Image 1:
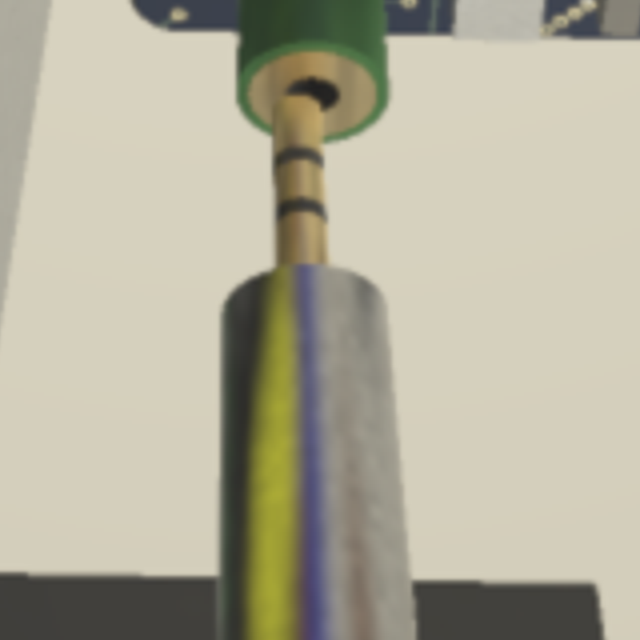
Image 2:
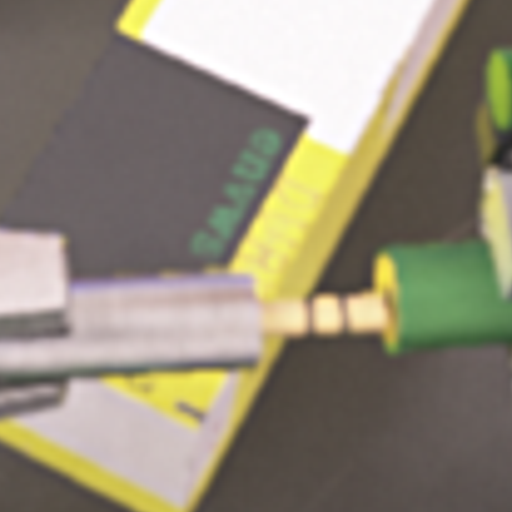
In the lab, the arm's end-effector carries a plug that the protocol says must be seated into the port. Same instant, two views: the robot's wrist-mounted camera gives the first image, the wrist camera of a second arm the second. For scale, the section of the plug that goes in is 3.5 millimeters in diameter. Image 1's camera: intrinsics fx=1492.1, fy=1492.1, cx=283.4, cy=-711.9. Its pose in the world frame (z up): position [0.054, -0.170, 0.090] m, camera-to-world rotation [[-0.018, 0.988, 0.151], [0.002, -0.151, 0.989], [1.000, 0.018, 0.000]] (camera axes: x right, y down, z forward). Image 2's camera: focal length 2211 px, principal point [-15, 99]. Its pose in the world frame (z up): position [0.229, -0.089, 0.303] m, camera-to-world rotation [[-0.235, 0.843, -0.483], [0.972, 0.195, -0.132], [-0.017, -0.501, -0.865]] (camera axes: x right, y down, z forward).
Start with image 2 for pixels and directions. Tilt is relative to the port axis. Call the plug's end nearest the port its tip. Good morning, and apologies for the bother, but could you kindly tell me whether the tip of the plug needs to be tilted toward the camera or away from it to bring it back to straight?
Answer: Toward
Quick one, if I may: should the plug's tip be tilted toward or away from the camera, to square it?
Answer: Toward
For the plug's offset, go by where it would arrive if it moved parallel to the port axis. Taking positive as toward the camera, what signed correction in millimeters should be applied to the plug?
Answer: +0.7 mm
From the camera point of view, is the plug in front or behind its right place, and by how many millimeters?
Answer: Behind, 0.7 mm
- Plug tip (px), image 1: [295, 104]
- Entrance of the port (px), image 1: [312, 94]
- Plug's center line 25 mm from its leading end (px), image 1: [312, 524]
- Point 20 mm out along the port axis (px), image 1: [315, 411]
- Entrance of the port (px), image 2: [387, 300]
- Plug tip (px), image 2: [385, 312]
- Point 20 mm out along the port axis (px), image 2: [196, 313]
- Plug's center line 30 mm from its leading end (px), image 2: [99, 328]
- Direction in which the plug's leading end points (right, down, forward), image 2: [1.00, -0.05, 0.05]
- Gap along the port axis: 0.2 mm
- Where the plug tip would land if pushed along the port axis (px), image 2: [387, 312]
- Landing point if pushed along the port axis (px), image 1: [295, 102]
